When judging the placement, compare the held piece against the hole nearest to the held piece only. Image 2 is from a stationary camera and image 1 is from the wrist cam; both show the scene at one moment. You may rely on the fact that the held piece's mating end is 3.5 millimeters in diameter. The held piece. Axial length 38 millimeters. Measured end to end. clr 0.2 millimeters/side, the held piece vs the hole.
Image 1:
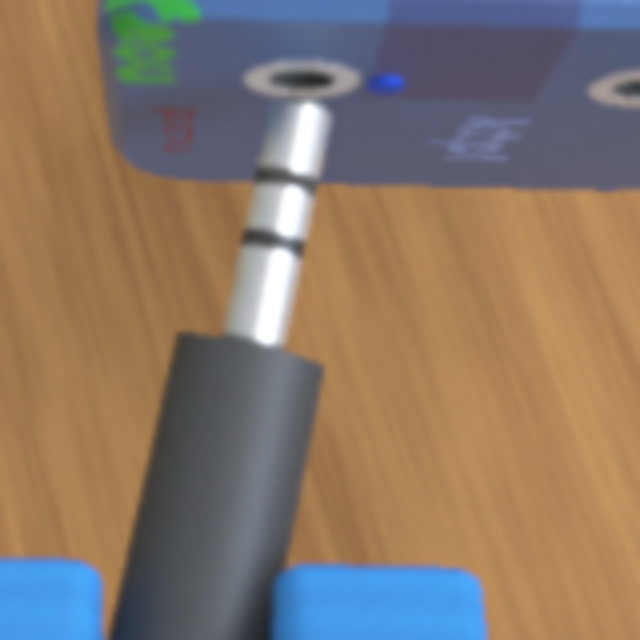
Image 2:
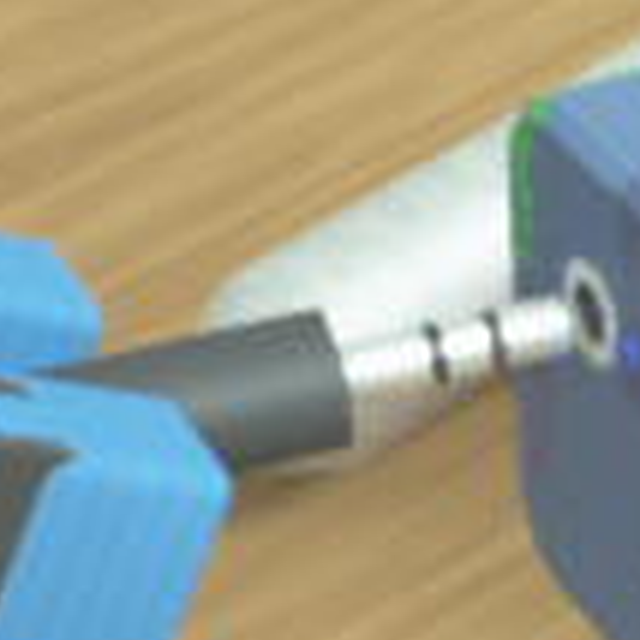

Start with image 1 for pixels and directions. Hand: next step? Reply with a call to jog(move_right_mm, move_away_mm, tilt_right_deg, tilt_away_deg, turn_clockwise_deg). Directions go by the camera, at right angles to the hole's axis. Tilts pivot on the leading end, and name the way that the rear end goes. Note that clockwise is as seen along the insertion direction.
jog(-0.1, -0.2, 12, -3, 0)
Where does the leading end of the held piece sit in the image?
(302, 102)
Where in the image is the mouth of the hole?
(301, 79)
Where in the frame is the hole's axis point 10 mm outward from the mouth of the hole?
(301, 255)
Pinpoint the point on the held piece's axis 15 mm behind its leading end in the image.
(246, 369)
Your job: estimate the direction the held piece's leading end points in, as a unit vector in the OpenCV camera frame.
[0.22, -0.91, 0.34]
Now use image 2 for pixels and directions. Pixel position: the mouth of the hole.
(590, 312)
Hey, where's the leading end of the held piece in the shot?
(570, 321)
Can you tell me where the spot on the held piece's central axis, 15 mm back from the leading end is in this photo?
(318, 380)
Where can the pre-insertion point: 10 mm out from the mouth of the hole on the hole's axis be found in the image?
(433, 359)
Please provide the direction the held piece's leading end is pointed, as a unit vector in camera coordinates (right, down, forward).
[0.96, -0.22, 0.15]
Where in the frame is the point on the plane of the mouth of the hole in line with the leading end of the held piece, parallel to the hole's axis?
(591, 315)
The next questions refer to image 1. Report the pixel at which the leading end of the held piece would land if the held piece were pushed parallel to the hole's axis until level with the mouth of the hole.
(302, 80)
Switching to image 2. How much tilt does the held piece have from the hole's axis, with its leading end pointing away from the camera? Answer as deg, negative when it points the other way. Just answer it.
-12
